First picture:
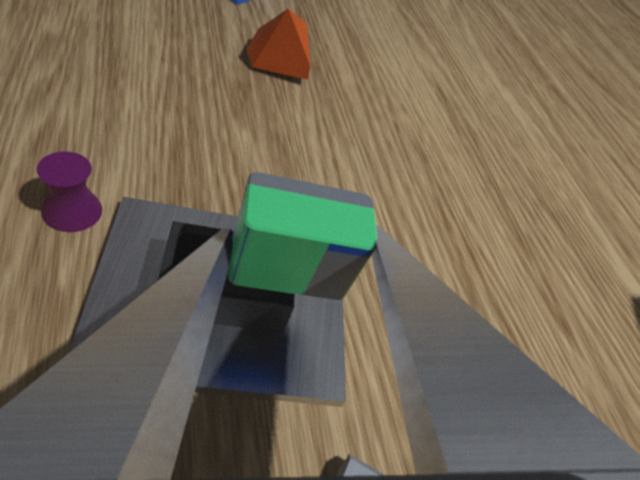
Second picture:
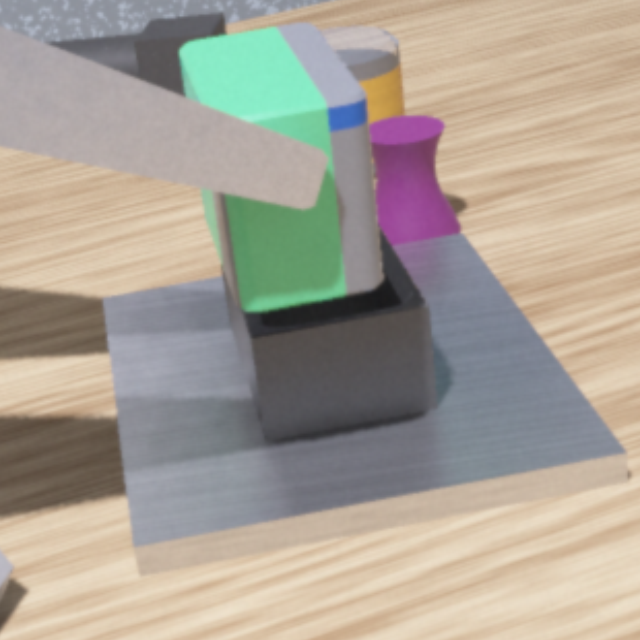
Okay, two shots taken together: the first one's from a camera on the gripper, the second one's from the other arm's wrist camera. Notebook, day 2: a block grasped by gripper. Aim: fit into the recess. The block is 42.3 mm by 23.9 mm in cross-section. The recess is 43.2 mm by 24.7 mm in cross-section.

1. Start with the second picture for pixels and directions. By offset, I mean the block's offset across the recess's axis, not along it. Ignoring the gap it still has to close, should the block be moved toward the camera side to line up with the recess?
No
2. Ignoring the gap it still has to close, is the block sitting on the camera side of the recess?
Yes
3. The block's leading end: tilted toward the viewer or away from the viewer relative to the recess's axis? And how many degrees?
2° away
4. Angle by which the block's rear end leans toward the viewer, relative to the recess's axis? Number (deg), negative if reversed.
2
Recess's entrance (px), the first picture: (231, 262)
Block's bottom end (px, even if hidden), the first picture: (288, 265)
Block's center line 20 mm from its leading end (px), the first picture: (303, 231)
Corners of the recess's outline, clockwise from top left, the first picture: (179, 227), (289, 245), (286, 298), (167, 281)
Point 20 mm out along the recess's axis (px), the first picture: (238, 229)
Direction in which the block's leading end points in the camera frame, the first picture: [-0.29, 0.60, 0.75]
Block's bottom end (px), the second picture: (289, 249)
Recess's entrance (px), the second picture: (314, 265)
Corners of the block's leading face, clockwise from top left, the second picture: (207, 215), (328, 193), (382, 288), (243, 314)
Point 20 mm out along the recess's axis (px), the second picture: (301, 163)
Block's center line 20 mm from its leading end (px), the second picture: (275, 137)
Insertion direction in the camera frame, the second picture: [0.13, 0.86, 0.49]
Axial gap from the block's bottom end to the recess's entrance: 12.4 mm
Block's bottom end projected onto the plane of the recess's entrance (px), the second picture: (297, 314)
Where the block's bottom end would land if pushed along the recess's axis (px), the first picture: (281, 284)
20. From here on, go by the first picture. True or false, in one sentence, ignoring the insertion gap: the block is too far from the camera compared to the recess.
False, it is not too far from the camera.
